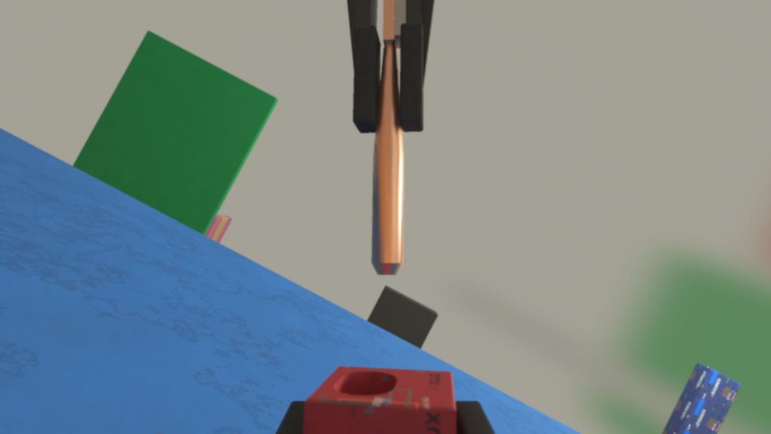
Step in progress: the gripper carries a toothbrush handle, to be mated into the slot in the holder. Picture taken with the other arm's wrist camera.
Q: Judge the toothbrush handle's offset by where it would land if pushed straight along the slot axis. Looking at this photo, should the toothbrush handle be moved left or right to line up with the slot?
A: It should be moved left.
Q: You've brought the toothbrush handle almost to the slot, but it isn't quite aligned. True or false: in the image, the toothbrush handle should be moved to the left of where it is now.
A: True
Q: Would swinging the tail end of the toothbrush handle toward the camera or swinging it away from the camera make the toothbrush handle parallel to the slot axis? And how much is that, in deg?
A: 0°
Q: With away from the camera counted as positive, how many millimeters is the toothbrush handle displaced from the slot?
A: 28.9 mm
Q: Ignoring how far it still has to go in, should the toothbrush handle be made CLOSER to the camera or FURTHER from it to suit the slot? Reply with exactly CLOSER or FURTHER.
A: CLOSER
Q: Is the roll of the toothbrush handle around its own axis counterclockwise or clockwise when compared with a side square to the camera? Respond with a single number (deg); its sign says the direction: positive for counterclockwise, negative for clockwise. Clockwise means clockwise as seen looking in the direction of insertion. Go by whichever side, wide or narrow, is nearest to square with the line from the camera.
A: -7
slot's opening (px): (366, 382)
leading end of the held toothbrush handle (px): (387, 274)
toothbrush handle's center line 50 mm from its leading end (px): (389, 132)
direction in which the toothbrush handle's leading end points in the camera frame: [-0.01, 0.99, -0.12]
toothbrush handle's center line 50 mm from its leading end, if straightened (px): (389, 132)
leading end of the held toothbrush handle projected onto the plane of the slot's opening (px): (386, 357)
